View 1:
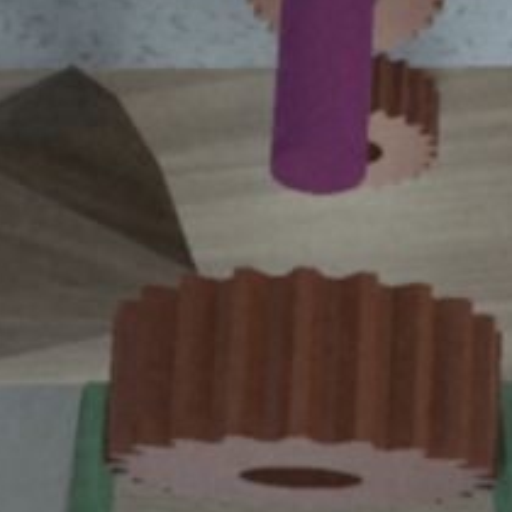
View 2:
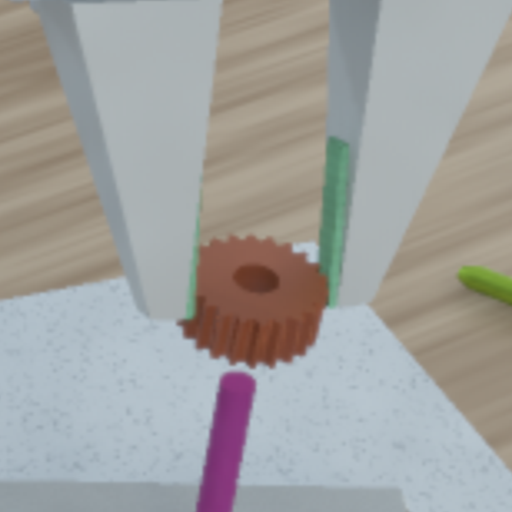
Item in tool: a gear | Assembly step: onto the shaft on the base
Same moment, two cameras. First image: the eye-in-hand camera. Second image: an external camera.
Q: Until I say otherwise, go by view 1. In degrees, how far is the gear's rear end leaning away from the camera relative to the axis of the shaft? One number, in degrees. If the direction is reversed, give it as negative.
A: 4
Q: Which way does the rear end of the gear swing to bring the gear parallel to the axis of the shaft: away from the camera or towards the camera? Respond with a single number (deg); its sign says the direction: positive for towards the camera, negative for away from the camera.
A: 4
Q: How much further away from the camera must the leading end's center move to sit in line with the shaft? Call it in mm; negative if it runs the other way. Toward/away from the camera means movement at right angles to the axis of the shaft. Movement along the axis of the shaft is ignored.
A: 1
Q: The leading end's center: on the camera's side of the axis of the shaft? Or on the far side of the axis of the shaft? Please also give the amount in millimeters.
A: 1 mm to the camera's side
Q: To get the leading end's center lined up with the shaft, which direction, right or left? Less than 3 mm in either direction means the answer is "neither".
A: neither
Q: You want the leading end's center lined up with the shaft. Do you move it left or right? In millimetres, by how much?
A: 0 mm
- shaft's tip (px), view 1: [317, 172]
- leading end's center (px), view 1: [307, 334]
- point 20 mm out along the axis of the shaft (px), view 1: [301, 445]
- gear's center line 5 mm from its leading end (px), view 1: [304, 406]
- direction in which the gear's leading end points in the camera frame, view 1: [0.05, -0.99, 0.15]
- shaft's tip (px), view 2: [238, 381]
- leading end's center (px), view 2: [246, 322]
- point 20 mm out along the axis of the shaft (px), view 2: [255, 291]
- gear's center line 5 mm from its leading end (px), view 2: [251, 300]
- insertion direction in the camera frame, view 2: [-0.02, 0.71, 0.70]
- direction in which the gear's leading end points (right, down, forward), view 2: [-0.05, 0.67, 0.74]
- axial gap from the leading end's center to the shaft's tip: 13 mm
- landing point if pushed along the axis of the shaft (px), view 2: [235, 378]
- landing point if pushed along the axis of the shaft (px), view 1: [317, 164]
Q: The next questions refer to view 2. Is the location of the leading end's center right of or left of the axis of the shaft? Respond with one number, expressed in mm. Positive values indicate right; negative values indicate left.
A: -1
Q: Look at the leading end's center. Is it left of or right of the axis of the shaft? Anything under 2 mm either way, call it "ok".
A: ok
